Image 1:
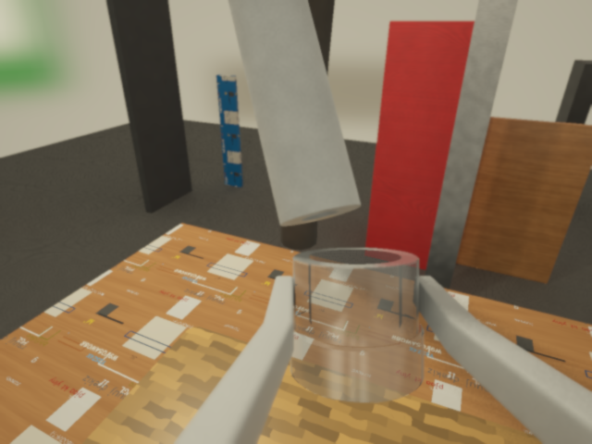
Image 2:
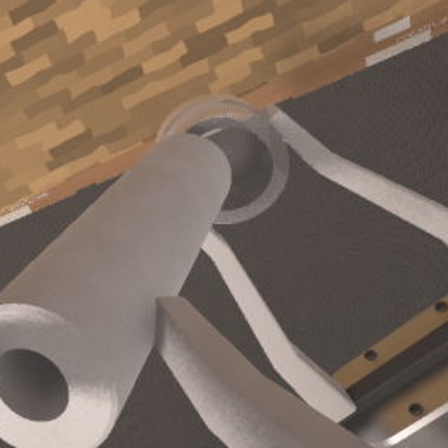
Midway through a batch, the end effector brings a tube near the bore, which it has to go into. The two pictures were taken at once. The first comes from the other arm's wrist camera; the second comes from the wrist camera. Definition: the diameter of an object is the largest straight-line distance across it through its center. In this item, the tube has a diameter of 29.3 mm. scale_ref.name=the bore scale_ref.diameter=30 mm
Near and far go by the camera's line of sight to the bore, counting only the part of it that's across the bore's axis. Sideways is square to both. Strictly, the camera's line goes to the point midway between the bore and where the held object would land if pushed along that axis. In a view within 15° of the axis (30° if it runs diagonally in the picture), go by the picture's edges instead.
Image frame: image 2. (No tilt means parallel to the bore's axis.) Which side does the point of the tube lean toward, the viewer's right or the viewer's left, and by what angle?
The viewer's right, 15°
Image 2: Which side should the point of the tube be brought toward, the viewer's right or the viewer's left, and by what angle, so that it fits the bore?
The viewer's left, 15°
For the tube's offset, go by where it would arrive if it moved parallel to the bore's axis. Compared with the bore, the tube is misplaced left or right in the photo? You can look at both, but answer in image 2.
Left
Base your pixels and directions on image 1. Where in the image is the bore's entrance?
(354,256)
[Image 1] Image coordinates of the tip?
(320,215)
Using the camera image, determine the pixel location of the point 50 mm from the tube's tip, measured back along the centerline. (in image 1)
(288,85)
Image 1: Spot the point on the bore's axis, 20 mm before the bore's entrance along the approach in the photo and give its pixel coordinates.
(353,194)
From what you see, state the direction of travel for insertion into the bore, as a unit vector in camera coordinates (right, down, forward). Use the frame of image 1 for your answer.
[0.02, 1.00, 0.06]
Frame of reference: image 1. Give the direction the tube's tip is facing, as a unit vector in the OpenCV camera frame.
[0.23, 0.97, -0.12]
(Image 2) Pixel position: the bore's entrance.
(226,169)
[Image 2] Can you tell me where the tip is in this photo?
(184,176)
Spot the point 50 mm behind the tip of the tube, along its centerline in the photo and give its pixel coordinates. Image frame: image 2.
(149,224)
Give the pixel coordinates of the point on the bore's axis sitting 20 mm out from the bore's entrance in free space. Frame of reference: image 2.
(236,184)
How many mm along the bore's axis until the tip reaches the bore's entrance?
12.8 mm
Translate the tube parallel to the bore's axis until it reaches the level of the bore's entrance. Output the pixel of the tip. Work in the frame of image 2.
(180,167)
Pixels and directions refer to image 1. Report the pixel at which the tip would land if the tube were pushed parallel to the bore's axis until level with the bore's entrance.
(320,251)
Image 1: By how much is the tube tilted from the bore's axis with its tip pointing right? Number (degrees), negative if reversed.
13
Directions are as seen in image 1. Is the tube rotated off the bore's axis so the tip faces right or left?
Right
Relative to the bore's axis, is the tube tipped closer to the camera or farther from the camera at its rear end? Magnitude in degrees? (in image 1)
Farther, 9°
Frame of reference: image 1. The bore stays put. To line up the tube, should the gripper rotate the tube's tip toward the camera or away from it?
Rotate the tip 9° away from the camera.
